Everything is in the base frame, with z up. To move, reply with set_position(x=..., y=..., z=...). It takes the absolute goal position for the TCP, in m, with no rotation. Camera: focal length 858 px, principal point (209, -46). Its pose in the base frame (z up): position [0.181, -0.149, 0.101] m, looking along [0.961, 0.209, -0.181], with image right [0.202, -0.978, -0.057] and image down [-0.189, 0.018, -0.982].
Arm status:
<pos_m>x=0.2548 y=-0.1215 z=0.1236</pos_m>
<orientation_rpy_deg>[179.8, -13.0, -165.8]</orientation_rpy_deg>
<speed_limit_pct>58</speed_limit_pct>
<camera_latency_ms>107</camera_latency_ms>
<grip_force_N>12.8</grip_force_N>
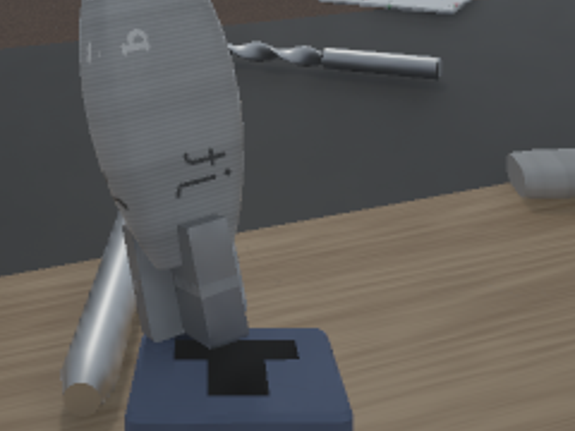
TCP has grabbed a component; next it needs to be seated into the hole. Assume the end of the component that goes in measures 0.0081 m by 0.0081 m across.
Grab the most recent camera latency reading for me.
107 ms

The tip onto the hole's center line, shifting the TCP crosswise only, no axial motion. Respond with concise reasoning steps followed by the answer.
Now at x=0.2548 y=-0.1215 z=0.1236
Move by x=-0.0026 y=-0.0026 z=0.0006
x: 0.2548 - 0.0026 = 0.2522
y: -0.1215 - 0.0026 = -0.1241
z: 0.1236 + 0.0006 = 0.1242
Answer: set_position(x=0.2522, y=-0.1241, z=0.1242)
